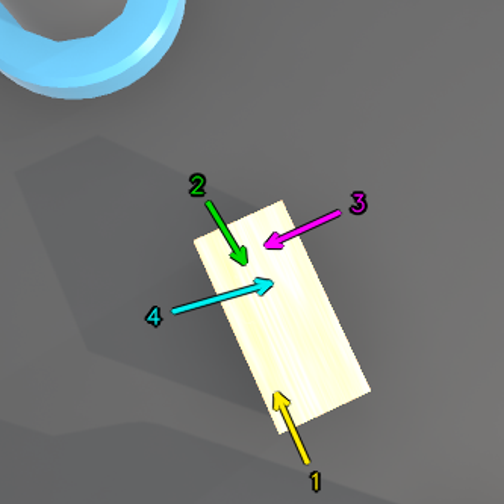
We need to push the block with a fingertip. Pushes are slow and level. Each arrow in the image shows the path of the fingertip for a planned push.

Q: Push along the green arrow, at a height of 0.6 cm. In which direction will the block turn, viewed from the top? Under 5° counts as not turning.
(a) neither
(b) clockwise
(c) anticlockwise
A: a
